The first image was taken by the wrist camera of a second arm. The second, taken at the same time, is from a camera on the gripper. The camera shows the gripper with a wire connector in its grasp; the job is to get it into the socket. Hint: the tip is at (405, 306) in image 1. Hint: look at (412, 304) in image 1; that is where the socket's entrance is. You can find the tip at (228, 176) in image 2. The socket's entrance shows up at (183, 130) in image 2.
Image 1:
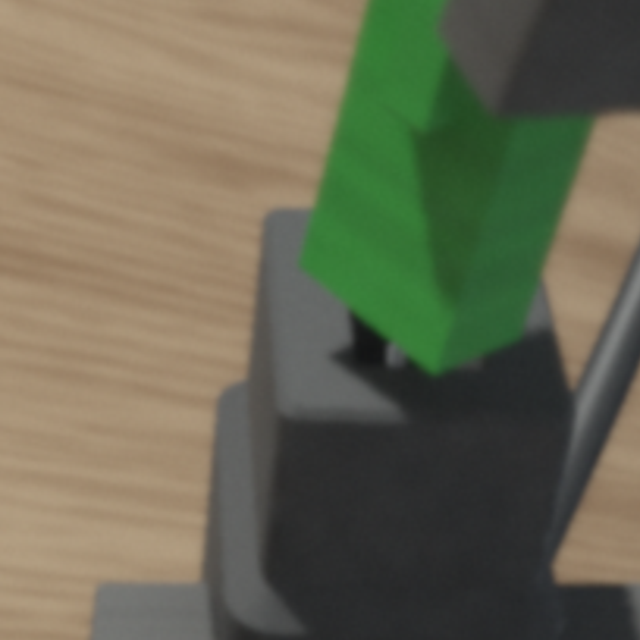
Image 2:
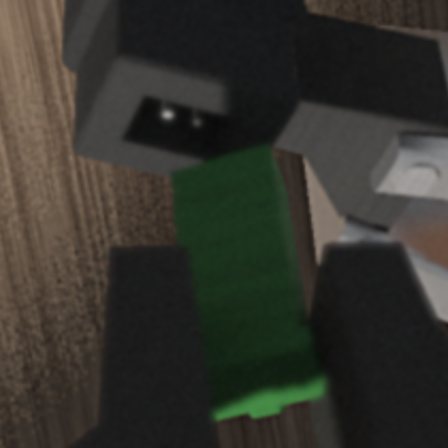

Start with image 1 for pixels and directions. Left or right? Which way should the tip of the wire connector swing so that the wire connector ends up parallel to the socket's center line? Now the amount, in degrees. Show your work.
Tip at (405, 306)
10 mm back along its center line: (463, 118)
If it were straight, that would be at (436, 115)
The difference has a component of 27.1 px right
At about 23.95 px/mm, that's 27.1 / 23.95 = 1.1 mm
Its back end leans asin(1.1 / 10) = 6° that way, so its tip points left
Answer: Right, 6°

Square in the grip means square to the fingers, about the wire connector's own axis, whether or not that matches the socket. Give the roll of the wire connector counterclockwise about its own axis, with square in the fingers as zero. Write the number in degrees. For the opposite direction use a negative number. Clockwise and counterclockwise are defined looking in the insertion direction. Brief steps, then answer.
Across its tip, its midline runs from (339, 255) to (476, 361)
Square in the fingers, that would run from (370, 249) to (443, 368)
So it's rolled about 22° counterclockwise
Answer: 22

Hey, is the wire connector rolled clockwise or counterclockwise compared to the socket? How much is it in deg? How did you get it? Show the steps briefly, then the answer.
Across its tip, its midline runs from (339, 255) to (476, 361)
Matched to the socket, that would run from (396, 250) to (415, 367)
So it's rolled about 39° counterclockwise
Answer: Counterclockwise, 39°

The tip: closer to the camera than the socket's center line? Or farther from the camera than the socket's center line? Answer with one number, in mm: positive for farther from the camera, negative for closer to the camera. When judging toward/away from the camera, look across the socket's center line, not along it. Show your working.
Image 1: tip at (405, 306), socket at (412, 304)
Image 2: tip at (228, 176), socket at (183, 130)
Let g be the gap along the axis, d the offset away from image 1's camera, and s the offset to the right in image 1
s ≈ -0.3 mm
In image 1 it looks -0.1 mm out along the axis: 0.82 g + 0.58 d = -0.1
In image 2 it looks 4.3 mm out along the axis: 0.73 g - 0.37 d - 0.58 s = 4.3
Solving: g = 3.2 mm, d = -4.8 mm
Answer: -4.8
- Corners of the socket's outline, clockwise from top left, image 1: (339, 244), (466, 248), (490, 368), (354, 364)
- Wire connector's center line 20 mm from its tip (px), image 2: (249, 345)
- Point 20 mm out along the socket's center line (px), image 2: (187, 309)
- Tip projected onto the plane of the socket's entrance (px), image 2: (226, 150)
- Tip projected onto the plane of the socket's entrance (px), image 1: (396, 362)
